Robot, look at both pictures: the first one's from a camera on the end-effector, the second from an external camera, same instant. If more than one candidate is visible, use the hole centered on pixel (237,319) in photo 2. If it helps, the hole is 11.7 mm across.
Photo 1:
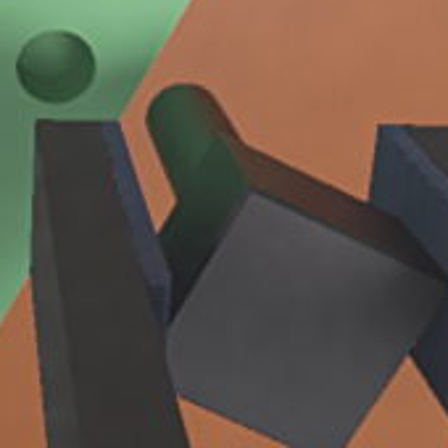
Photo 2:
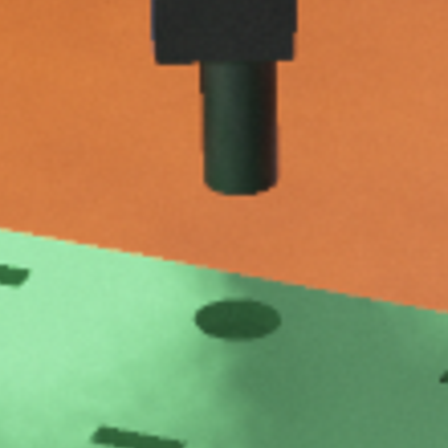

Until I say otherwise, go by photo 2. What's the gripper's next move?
Tilt the held part's tail end 3° right, pivoting on its tip. Move the held part 16.0 mm toward the camera. Then slide it straight in.

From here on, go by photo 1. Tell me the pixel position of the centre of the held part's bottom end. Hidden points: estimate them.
x=183, y=118

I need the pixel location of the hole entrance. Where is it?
x=56, y=67

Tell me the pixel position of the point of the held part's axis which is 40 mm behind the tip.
x=275, y=297

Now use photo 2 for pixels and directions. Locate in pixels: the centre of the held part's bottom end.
x=241, y=178

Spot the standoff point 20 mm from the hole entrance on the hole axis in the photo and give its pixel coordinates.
x=240, y=184

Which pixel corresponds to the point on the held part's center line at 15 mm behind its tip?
x=238, y=77

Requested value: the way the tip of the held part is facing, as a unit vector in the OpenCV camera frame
[0.08, 0.82, 0.57]

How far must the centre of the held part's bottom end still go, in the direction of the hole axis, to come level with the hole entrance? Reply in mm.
12.9 mm

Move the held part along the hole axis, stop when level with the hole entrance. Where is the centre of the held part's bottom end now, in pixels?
x=239, y=264

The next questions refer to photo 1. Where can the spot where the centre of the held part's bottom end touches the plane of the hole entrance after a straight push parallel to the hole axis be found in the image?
x=164, y=78

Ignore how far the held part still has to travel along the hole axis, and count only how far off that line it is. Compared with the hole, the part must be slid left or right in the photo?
Left

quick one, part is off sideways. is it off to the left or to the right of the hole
to the right
